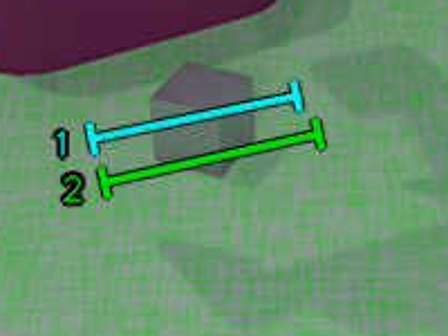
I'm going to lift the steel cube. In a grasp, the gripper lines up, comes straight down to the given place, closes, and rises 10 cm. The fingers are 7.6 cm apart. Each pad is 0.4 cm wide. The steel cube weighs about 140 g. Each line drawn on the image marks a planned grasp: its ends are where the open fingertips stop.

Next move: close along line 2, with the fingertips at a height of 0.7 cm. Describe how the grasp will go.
It slips out as the fingers close.
